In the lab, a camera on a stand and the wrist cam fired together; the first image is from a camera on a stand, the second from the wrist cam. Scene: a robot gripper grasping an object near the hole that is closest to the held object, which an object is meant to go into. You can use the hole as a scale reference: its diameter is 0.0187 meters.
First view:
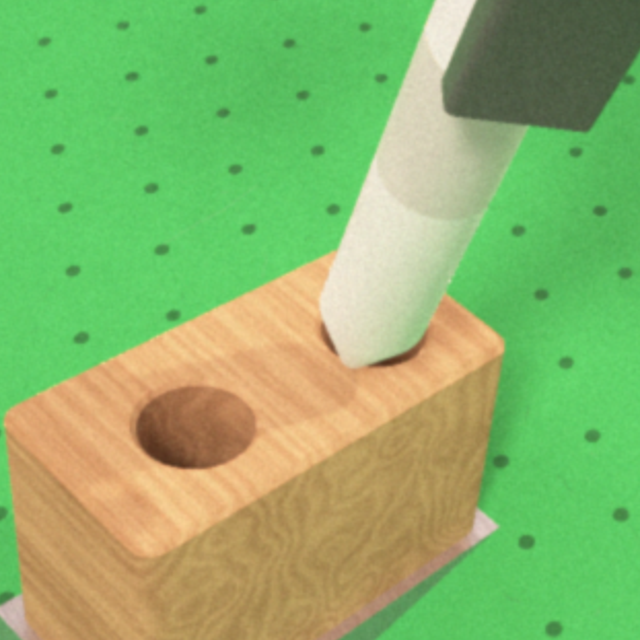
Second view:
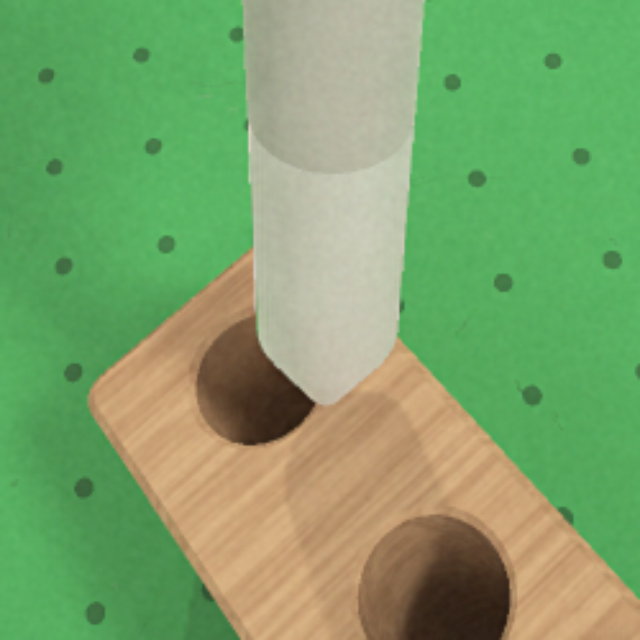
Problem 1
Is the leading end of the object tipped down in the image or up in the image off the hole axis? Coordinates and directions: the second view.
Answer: Down
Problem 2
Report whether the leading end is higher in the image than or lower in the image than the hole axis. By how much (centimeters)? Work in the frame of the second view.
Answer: Lower, 0.46 cm
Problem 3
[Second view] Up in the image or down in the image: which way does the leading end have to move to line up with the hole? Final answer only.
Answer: Up
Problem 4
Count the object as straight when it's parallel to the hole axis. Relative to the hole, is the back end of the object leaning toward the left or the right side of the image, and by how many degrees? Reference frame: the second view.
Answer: Toward the right side, 17 degrees
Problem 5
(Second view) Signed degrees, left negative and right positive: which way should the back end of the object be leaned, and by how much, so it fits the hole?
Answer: -17°
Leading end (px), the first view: [353, 357]
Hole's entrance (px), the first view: [374, 326]
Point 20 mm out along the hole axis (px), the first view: [383, 240]
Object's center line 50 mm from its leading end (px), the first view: [427, 190]
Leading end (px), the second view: [325, 390]
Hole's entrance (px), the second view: [257, 374]
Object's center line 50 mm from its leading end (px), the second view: [330, 142]
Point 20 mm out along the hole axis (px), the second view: [208, 311]
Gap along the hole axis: 0.27 cm
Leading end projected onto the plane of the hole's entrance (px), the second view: [331, 398]
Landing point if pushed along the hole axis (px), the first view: [352, 368]
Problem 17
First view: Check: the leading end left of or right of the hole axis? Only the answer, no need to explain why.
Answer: Left
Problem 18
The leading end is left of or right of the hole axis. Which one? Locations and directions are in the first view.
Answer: Left
